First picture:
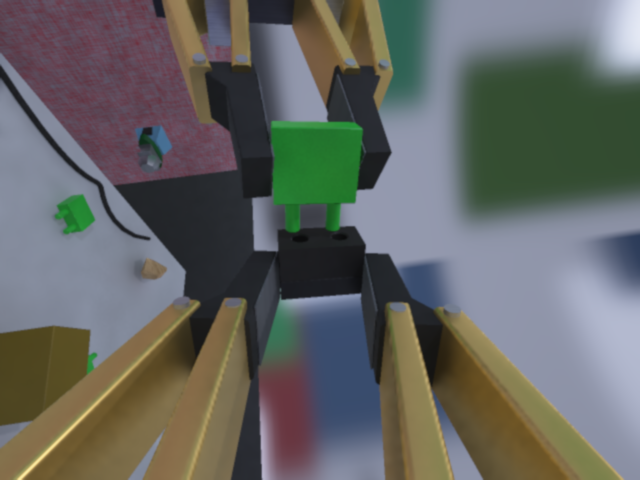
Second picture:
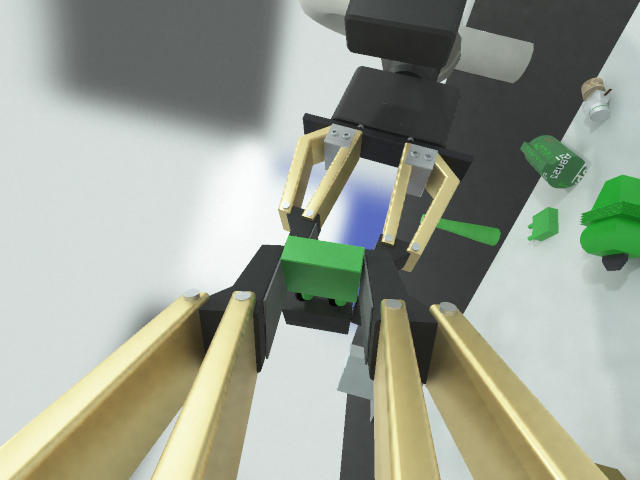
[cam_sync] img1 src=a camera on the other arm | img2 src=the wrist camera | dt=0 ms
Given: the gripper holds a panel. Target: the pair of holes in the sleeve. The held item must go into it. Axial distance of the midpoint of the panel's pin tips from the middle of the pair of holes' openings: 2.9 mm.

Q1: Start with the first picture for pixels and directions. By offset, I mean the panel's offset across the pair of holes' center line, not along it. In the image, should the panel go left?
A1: No

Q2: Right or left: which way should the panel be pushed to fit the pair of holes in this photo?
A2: It should be pushed to the right.

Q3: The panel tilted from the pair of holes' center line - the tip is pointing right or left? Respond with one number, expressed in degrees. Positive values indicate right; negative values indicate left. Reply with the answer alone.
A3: -1

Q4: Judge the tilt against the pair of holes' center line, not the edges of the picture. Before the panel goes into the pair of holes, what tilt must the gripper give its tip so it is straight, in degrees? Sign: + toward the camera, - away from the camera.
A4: +2°

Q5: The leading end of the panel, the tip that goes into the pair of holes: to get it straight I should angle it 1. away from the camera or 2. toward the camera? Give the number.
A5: 2

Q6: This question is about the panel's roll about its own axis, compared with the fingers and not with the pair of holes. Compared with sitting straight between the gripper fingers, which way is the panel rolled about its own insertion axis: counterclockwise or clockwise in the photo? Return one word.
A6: clockwise

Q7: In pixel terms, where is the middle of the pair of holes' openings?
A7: [319, 236]

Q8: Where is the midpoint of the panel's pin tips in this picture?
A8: [312, 229]

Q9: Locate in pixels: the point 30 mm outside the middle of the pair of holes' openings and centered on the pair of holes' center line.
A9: [321, 163]

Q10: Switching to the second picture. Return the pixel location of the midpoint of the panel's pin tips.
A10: [324, 298]

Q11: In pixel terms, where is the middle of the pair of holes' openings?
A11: [318, 297]

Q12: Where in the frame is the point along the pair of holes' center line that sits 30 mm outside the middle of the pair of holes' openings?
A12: [317, 268]

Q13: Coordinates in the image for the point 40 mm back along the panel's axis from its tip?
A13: [323, 253]

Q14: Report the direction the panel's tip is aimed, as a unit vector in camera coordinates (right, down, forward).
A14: [0.02, 0.57, 0.82]

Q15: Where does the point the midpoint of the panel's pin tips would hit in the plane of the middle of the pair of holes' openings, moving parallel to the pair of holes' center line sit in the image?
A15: [324, 300]

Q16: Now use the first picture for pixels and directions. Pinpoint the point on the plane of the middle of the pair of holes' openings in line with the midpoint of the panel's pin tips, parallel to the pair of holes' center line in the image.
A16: [312, 235]

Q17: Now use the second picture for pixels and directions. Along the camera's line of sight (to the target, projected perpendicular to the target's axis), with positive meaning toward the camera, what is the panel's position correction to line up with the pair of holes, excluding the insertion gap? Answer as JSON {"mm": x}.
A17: {"mm": -2}

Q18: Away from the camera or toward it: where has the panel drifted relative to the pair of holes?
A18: Toward it
